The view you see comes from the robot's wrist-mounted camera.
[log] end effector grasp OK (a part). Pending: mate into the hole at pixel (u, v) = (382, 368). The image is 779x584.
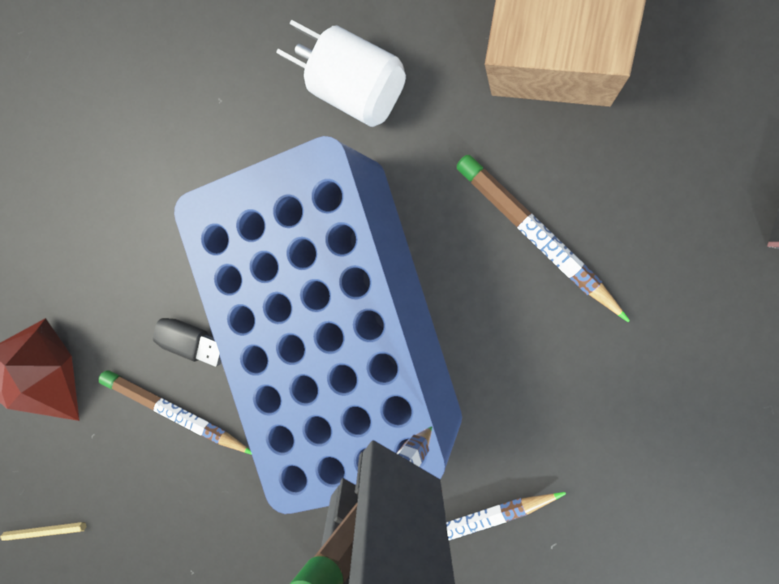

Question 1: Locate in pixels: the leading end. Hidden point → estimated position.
(431, 427)
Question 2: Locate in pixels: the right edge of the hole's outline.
(397, 369)
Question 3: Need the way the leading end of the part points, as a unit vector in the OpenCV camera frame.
[0.31, -0.07, 0.95]
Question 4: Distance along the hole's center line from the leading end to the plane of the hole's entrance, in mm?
4.3 mm
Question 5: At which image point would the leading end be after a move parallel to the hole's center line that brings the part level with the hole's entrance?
(433, 422)
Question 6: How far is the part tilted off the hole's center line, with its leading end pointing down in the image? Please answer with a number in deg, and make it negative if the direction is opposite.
1
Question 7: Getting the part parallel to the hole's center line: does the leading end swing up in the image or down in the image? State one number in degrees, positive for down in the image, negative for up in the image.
-1
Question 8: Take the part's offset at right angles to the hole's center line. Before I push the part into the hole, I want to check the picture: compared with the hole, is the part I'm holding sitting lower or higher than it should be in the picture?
lower
